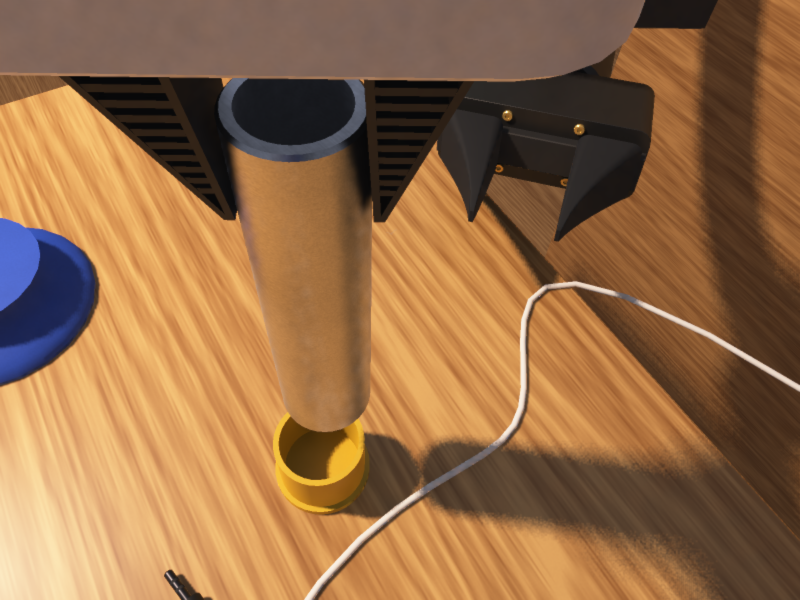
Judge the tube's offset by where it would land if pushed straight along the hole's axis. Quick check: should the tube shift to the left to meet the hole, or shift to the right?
It should shift to the left.

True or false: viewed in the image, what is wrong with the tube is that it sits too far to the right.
True

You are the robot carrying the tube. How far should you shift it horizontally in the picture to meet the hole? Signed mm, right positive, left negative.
-5.1 mm

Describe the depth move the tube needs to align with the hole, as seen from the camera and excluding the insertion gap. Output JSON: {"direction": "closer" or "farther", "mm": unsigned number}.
{"direction": "closer", "mm": 2.7}

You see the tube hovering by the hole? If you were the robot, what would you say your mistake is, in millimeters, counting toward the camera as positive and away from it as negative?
-2.7 mm

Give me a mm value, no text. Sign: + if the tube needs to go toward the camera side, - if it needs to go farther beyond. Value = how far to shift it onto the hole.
2.7
